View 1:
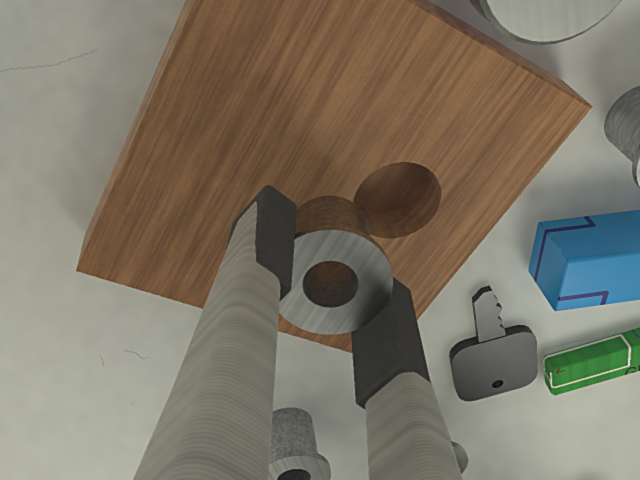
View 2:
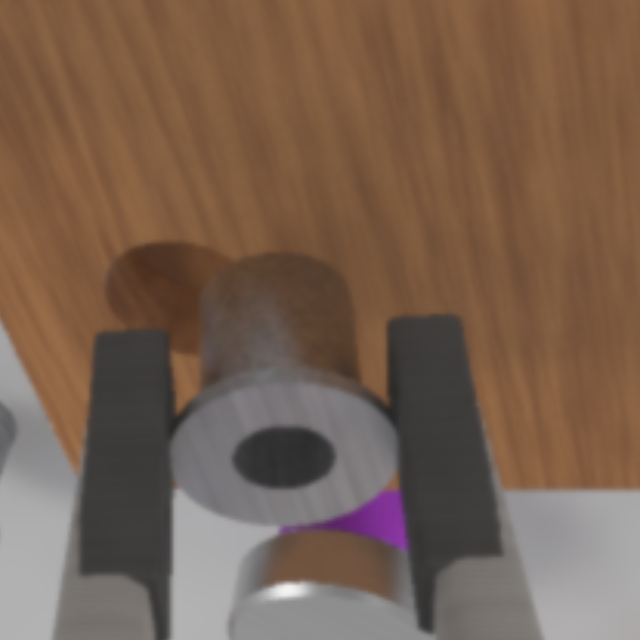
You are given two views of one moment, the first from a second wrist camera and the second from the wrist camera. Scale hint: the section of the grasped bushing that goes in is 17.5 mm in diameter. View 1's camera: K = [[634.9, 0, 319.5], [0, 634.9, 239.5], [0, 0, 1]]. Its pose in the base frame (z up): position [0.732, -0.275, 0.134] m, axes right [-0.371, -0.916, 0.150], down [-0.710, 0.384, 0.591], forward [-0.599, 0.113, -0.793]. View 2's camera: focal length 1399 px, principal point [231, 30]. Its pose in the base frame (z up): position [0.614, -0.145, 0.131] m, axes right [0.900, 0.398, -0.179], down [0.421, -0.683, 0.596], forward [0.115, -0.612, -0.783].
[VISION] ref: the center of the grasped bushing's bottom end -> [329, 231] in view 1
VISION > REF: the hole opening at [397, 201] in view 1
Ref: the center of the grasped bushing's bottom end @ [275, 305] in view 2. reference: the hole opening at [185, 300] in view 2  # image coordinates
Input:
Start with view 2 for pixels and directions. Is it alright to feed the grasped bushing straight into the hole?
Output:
Not yet. Tilt the grasped bushing's tail end 11° to the left and 3° further from the camera, pivoting on its leading end. Move the grasped bushing 11 mm to the left and 14 mm further from the camera. Then guide it straight in.
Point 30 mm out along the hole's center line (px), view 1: [435, 285]
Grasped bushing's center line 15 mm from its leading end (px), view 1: [330, 268]
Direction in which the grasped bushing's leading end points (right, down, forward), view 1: [0.00, -0.49, 0.87]
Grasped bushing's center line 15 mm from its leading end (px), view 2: [281, 413]
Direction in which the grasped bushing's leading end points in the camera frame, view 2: [-0.02, -0.60, 0.80]
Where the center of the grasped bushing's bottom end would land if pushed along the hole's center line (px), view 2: [288, 246]
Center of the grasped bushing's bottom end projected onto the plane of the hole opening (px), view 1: [322, 207]
